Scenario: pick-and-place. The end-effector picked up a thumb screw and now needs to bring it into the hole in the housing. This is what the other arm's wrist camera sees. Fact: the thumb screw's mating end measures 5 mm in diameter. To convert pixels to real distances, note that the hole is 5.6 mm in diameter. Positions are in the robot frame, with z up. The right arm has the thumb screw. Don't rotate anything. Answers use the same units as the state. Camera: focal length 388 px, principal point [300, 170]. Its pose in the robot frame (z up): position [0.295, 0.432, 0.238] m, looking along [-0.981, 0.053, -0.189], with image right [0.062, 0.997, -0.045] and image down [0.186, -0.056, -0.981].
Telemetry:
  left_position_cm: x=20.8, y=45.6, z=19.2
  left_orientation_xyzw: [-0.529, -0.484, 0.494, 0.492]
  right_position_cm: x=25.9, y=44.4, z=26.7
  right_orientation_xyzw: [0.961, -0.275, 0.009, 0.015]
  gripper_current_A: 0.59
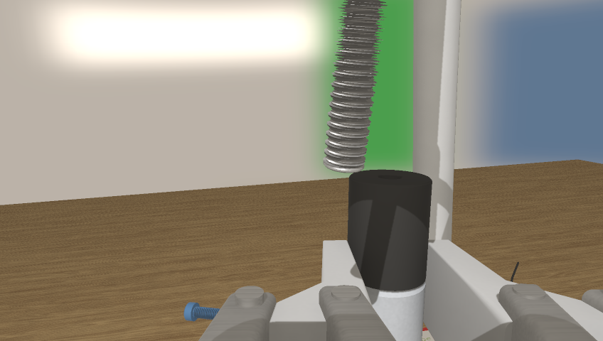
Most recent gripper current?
0.59 A
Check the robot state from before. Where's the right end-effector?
x=25.9, y=44.4, z=26.7
